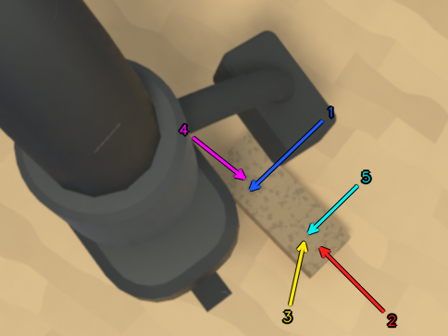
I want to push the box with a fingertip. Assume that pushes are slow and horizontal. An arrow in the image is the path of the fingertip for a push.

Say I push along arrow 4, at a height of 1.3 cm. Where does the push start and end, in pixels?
From [193, 138] to [243, 177]

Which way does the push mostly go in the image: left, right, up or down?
right

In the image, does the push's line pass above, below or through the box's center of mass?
Through it

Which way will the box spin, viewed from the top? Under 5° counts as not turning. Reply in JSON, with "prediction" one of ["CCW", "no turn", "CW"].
{"prediction": "no turn"}
